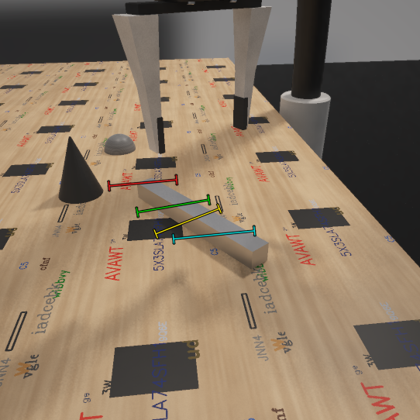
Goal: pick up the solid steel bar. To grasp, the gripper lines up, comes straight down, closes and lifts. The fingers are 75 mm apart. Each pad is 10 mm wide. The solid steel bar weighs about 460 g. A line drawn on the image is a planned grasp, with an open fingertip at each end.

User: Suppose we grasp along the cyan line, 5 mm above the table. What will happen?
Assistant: It swings in the fingers, since they grip too far from its center of mass.
